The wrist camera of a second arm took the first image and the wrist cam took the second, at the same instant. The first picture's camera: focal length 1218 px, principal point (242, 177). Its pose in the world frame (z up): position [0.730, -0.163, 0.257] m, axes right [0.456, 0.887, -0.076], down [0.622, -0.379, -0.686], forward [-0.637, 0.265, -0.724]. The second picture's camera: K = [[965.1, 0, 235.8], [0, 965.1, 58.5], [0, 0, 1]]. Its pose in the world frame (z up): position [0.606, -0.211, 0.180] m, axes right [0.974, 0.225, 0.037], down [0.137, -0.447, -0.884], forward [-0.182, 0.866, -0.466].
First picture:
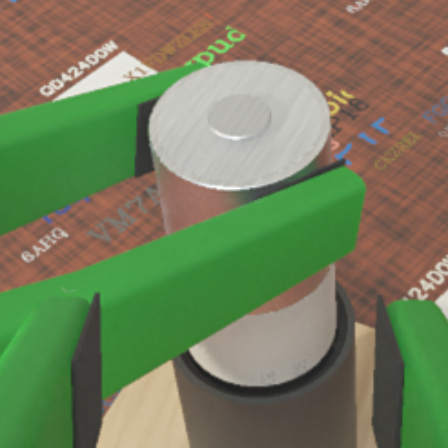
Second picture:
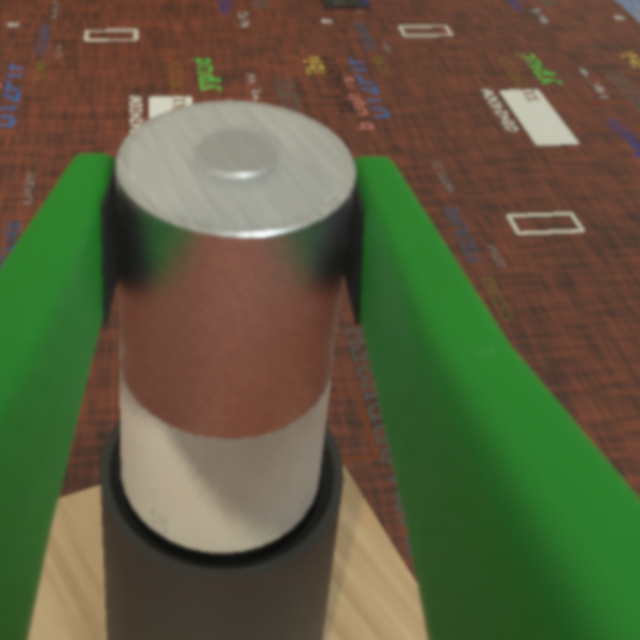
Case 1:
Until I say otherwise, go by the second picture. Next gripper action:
It's lined up and straight, so slide it straight in.
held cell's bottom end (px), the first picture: (259, 322)
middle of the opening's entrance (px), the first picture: (260, 324)
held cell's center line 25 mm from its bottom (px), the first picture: (252, 248)
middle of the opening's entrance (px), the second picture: (222, 464)
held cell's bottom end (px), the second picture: (220, 463)
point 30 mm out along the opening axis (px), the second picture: (228, 329)
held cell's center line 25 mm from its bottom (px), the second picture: (226, 352)
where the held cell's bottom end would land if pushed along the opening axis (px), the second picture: (220, 464)
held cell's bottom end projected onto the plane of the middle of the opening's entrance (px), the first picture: (259, 323)
